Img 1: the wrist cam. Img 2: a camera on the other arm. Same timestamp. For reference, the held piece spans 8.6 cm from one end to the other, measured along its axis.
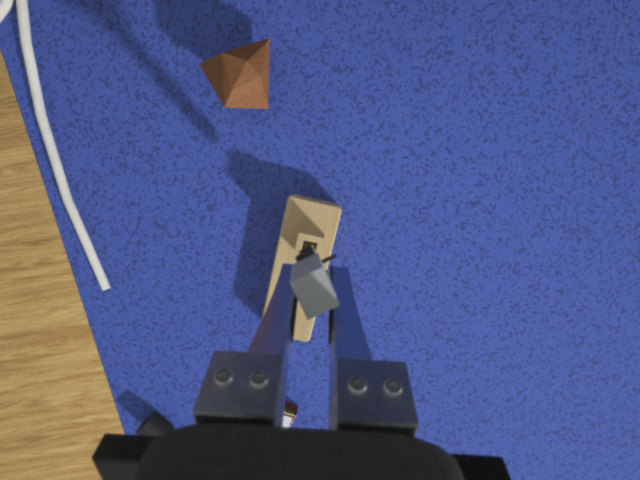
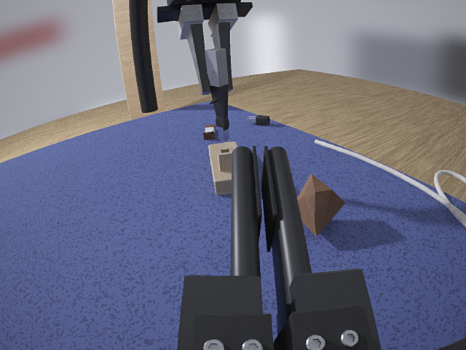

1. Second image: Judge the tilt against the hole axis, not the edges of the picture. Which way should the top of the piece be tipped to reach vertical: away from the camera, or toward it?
away

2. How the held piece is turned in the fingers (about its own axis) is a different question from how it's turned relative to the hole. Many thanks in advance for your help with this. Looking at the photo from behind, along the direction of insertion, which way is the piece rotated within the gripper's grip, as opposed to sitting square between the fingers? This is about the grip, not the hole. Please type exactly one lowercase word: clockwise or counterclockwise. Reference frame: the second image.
counterclockwise
